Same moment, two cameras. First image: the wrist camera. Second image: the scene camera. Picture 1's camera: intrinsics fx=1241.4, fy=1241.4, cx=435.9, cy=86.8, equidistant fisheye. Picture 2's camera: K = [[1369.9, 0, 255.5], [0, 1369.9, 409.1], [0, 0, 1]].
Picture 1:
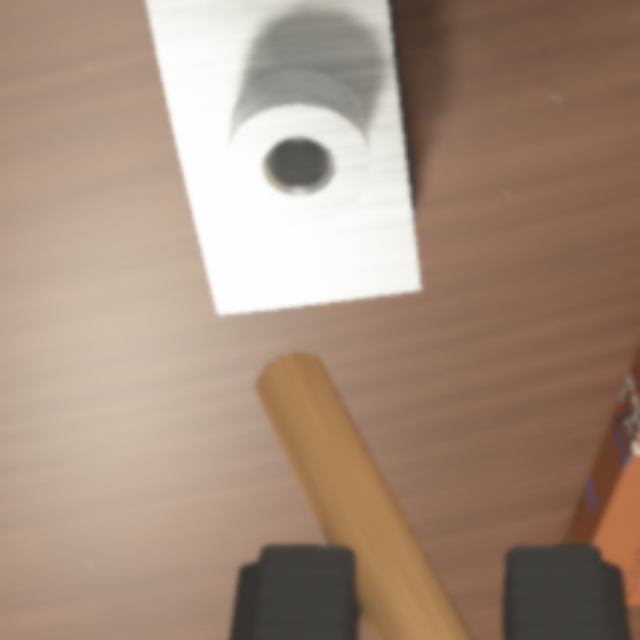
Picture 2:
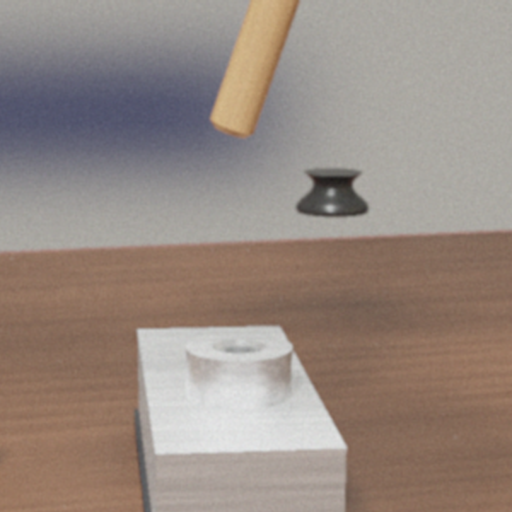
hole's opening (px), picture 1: x=298, y=167
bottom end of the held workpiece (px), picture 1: x=286, y=372
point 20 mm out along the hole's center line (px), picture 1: x=299, y=252
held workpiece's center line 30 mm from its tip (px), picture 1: x=384, y=564
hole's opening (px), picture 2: x=239, y=346
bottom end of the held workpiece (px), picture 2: x=230, y=132
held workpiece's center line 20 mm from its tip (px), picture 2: x=264, y=31
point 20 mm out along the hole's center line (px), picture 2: x=239, y=249
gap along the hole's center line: 43.0 mm
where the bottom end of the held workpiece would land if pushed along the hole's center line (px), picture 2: x=229, y=346
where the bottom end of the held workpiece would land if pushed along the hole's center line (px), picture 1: x=285, y=167
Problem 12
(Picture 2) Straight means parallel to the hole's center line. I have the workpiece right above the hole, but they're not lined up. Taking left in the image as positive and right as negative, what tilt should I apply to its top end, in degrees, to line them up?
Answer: 19°
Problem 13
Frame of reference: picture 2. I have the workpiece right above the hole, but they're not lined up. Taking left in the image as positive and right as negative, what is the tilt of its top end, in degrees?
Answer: -19°
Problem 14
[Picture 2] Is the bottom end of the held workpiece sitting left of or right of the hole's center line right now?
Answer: left
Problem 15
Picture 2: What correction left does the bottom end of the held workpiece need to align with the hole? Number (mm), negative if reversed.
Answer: -1.9
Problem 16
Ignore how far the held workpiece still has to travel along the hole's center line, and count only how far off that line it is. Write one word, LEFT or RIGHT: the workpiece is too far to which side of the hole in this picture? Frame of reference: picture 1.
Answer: LEFT
